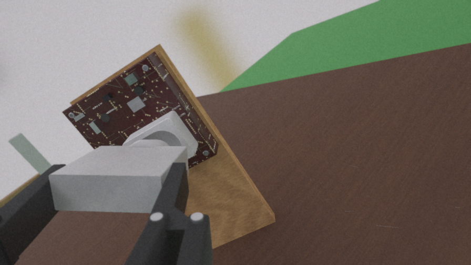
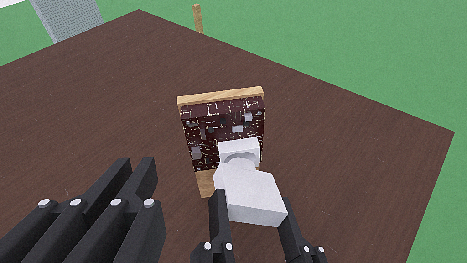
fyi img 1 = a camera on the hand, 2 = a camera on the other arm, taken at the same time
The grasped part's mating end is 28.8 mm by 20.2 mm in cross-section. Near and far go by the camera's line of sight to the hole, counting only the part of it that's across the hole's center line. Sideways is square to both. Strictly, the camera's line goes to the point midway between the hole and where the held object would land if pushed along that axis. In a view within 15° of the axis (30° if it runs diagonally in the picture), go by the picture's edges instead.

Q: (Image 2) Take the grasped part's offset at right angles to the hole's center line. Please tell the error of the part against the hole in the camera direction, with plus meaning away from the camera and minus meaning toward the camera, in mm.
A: -2.3 mm
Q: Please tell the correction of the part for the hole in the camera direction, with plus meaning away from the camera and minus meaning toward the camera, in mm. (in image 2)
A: +2.3 mm
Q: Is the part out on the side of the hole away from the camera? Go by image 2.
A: No
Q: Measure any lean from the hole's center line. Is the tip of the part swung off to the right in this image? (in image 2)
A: No.
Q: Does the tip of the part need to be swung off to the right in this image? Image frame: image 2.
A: Yes.
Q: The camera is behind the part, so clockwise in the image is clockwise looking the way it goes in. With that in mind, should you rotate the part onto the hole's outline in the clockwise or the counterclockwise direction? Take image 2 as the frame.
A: Rotate it in the counterclockwise direction.
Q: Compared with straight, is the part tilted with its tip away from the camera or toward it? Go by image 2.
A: It's tilted with its tip away from the camera.
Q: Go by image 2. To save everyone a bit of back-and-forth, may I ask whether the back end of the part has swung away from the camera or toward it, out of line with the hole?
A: Toward
